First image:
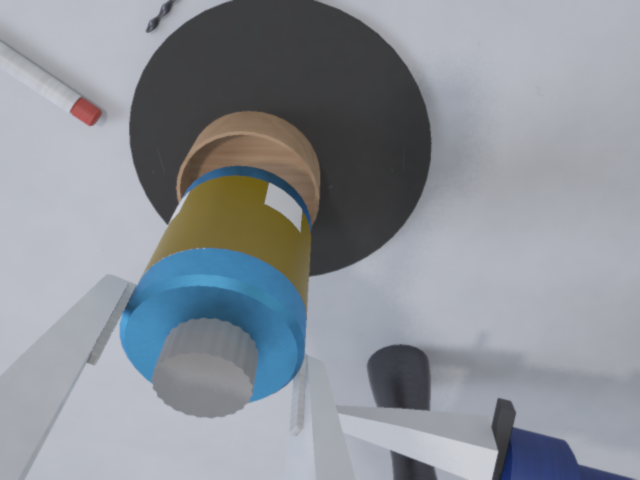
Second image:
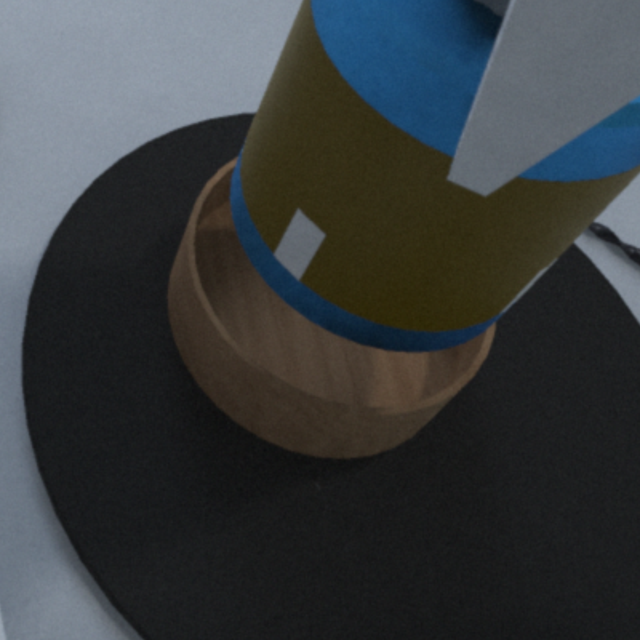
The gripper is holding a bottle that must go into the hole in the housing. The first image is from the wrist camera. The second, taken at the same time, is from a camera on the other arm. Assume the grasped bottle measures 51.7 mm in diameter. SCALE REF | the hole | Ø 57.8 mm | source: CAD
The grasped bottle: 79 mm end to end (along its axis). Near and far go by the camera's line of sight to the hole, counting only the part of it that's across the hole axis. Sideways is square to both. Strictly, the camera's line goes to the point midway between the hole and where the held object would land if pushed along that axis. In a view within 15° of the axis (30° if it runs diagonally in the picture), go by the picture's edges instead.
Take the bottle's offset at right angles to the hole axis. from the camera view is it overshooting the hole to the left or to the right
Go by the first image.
to the right
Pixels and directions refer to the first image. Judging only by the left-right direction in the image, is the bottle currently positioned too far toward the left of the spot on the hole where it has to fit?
No
